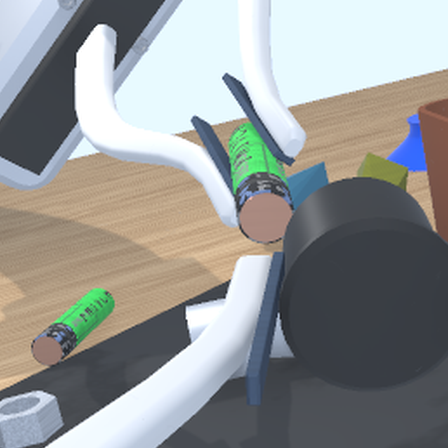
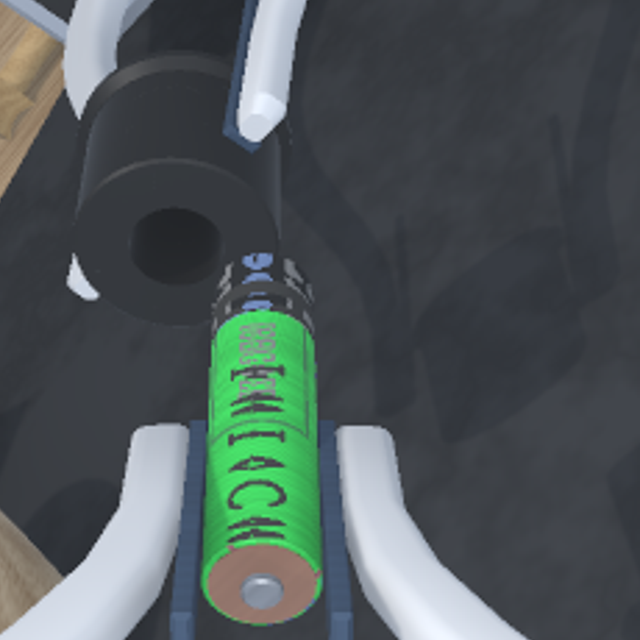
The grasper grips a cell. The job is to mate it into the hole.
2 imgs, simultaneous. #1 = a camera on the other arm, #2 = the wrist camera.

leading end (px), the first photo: (266, 217)
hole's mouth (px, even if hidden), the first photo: (358, 248)
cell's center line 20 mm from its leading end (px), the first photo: (259, 181)
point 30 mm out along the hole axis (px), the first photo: (340, 188)
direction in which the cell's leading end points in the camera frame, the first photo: [0.17, 0.40, -0.90]
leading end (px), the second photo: (263, 292)
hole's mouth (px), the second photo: (176, 247)
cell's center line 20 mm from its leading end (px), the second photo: (262, 411)
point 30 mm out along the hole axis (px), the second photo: (162, 412)
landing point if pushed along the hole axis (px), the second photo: (265, 179)
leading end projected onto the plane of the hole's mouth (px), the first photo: (270, 264)
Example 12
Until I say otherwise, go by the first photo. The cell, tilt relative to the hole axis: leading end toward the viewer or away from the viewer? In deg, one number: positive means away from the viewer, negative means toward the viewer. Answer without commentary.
1.1
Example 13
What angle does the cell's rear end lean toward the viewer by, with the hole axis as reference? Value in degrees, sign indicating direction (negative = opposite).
1.1
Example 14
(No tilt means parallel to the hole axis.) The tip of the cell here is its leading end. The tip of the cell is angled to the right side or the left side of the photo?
It is angled to the right side.
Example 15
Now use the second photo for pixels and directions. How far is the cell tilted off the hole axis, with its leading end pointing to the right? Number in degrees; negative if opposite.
-0.4
